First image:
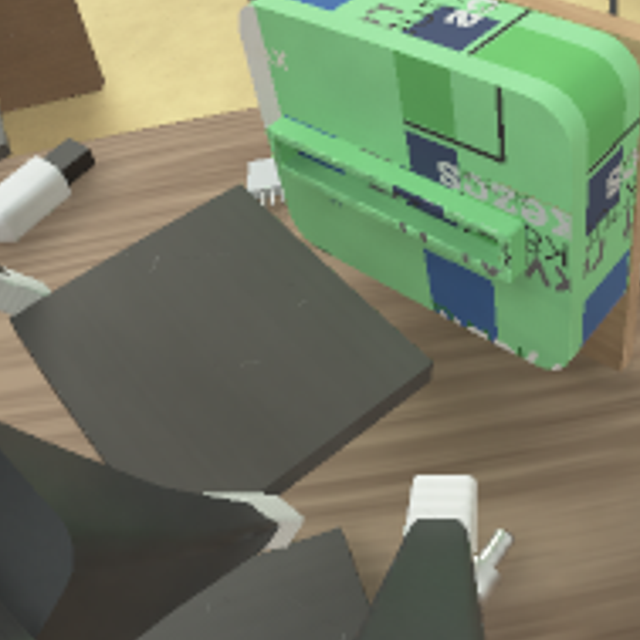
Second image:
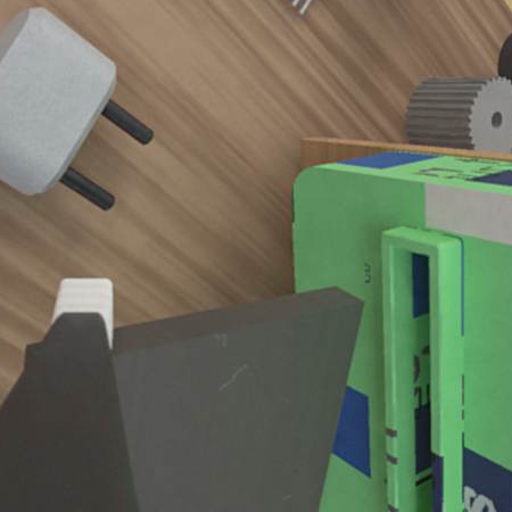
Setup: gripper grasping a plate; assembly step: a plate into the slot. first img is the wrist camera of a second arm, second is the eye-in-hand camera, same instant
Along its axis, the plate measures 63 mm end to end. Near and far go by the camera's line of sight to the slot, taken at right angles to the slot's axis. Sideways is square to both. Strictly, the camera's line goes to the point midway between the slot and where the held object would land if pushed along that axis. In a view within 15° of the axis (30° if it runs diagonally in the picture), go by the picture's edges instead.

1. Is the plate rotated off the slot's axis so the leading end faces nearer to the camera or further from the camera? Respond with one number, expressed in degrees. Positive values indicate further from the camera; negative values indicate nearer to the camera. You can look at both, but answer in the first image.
-1
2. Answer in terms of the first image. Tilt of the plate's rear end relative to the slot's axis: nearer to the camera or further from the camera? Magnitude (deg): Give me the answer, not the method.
1 degree further
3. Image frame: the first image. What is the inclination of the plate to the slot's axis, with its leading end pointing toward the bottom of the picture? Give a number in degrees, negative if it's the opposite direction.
9
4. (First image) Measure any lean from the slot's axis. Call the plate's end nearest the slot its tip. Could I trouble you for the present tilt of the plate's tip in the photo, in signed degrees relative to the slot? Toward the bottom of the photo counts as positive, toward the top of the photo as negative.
+9°
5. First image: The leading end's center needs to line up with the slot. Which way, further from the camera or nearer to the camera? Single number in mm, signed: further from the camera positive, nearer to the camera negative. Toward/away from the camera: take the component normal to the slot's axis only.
-2
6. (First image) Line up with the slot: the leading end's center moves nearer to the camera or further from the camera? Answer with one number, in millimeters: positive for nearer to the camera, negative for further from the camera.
2
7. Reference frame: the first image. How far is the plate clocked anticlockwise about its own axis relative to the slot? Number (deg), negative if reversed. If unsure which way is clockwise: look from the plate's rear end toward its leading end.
-10
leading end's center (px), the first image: (328, 275)
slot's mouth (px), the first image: (377, 200)
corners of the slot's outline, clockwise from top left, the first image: (274, 139), (497, 243), (499, 271), (281, 166)
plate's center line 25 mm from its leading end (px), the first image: (236, 334)
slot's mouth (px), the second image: (411, 414)
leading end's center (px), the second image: (317, 449)
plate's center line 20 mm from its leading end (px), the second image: (240, 478)
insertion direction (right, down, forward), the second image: [0.88, -0.15, 0.45]
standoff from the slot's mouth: 21 mm
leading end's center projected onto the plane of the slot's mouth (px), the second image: (392, 415)
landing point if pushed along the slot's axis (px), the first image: (389, 220)
